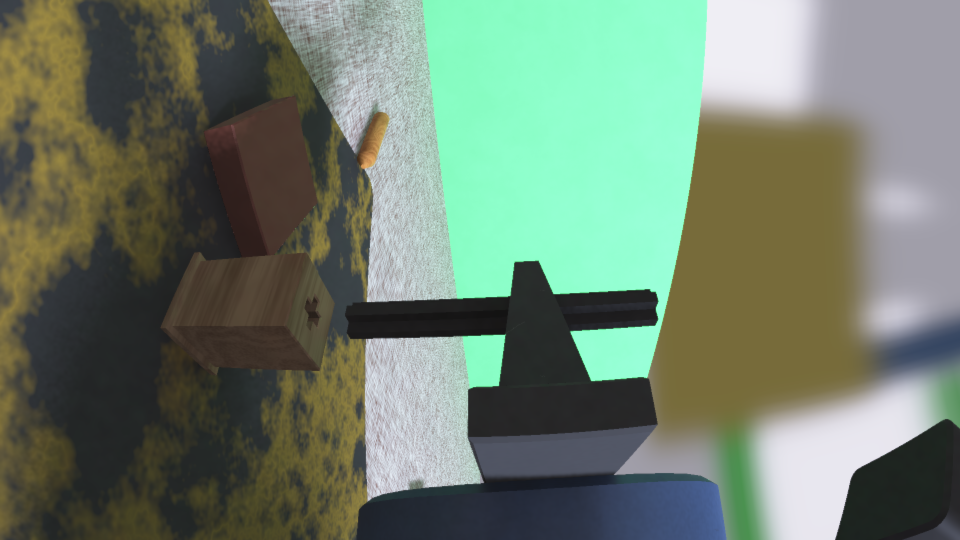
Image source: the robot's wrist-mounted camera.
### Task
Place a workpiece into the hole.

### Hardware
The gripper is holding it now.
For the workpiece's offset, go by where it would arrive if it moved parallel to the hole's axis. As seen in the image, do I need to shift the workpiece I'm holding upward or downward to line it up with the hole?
upward
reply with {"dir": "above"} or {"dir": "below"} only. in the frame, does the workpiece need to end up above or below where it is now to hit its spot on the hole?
{"dir": "above"}
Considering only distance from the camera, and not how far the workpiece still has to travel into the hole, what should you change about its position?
Move it farther from the camera
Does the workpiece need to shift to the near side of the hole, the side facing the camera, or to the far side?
far
